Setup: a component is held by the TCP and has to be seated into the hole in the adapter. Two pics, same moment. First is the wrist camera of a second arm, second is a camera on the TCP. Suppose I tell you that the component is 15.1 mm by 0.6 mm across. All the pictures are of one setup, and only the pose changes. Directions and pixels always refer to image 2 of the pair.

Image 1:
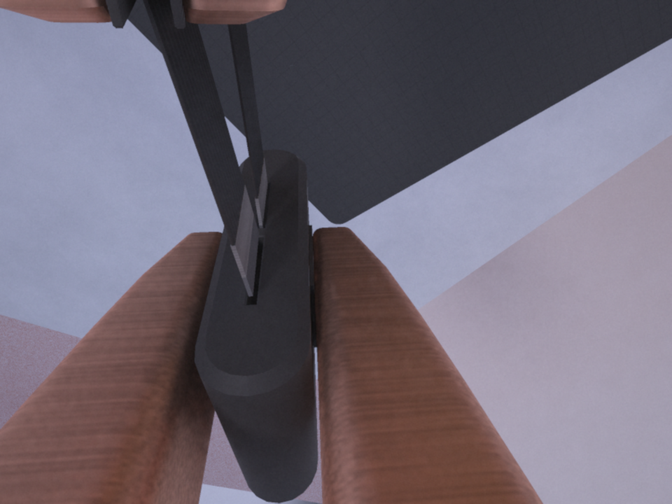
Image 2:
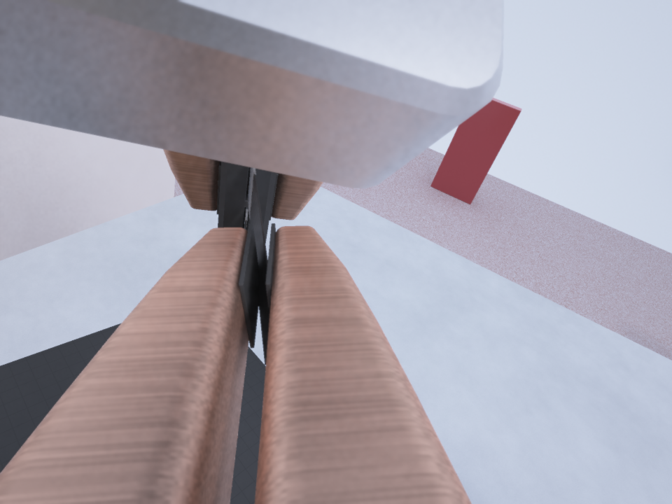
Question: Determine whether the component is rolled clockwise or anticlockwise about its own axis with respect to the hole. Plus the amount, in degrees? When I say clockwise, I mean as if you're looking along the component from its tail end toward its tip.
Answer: Anticlockwise, 1 degree
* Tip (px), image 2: [250, 179]

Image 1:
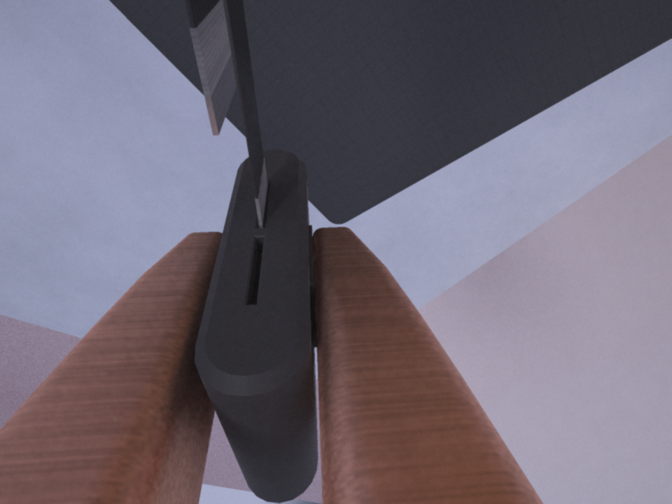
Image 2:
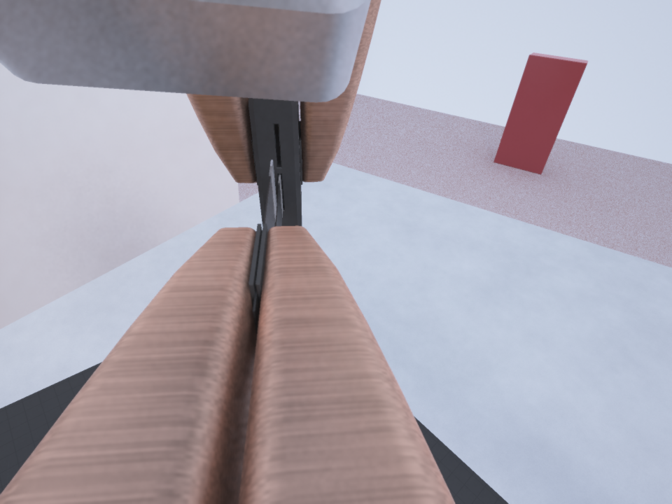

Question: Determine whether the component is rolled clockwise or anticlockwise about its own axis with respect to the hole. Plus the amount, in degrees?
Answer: 0 degrees
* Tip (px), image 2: [273, 183]

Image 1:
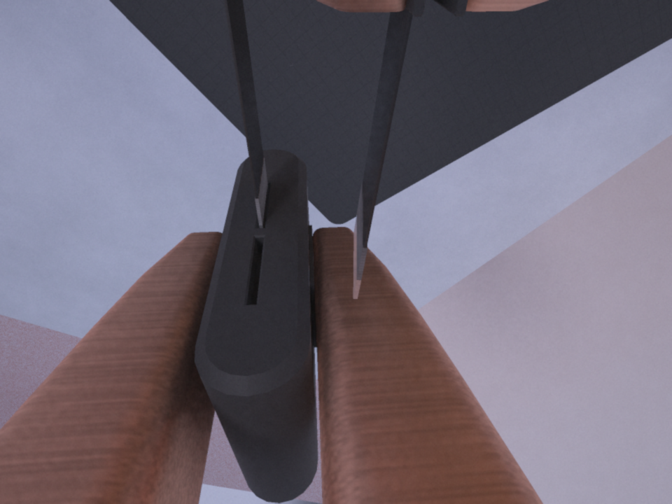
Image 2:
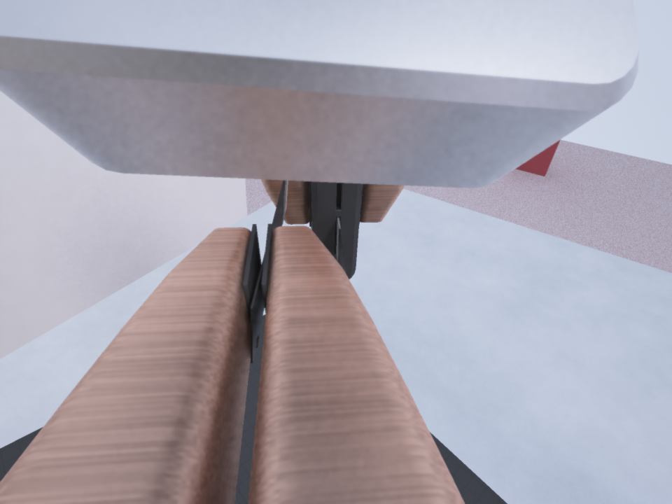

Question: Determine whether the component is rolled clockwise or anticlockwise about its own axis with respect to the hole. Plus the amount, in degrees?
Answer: Clockwise, 6 degrees
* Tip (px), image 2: [286, 185]

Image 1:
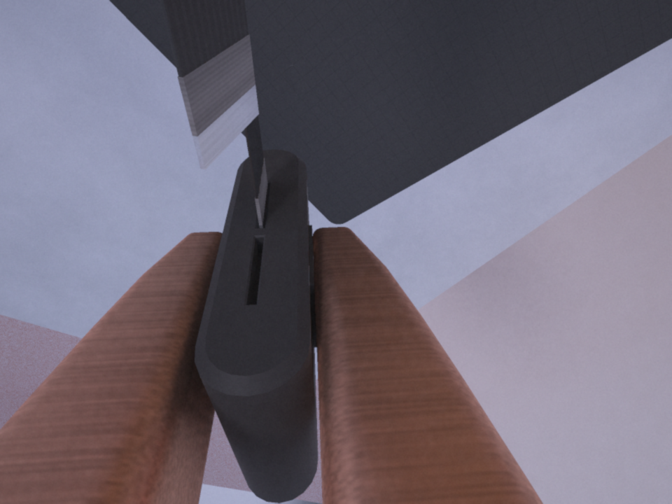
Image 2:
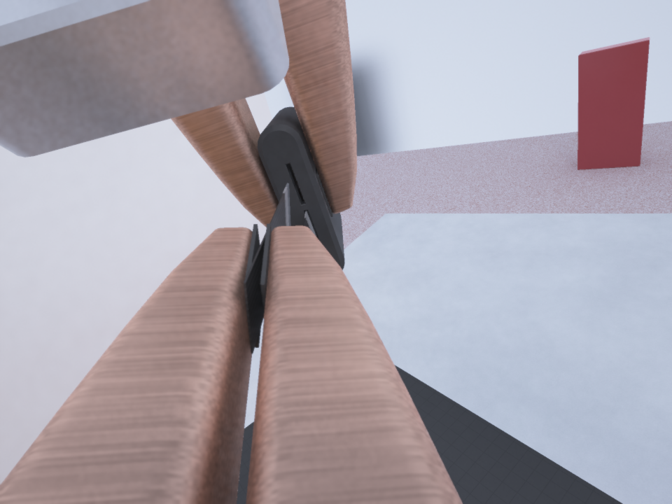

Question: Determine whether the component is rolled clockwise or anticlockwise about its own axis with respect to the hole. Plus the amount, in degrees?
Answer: Clockwise, 19 degrees
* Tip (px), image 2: [289, 206]
